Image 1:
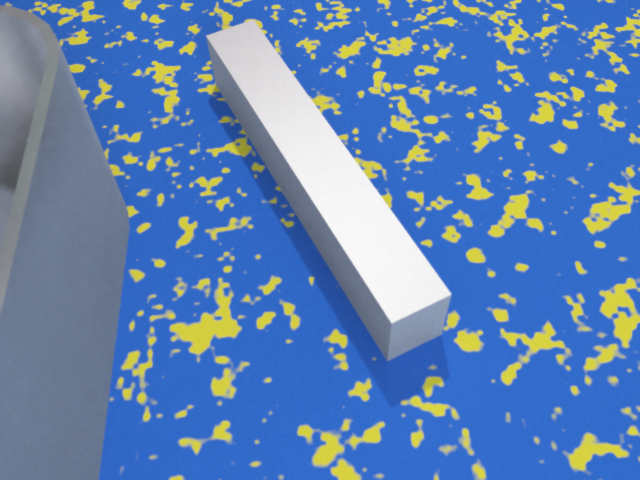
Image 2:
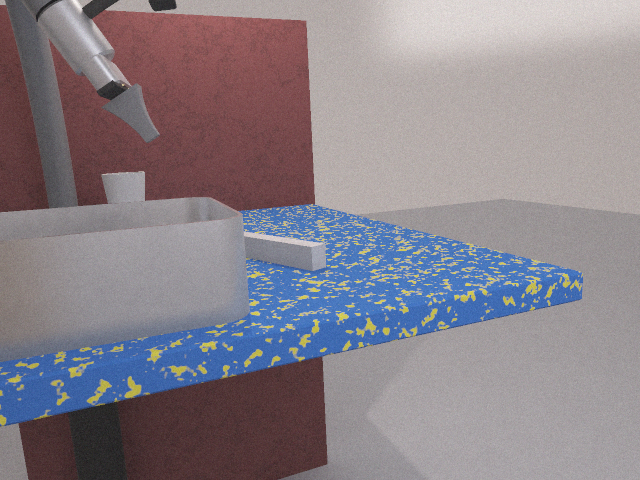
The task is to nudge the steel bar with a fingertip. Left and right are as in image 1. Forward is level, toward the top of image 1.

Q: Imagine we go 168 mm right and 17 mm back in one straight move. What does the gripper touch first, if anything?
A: Nothing
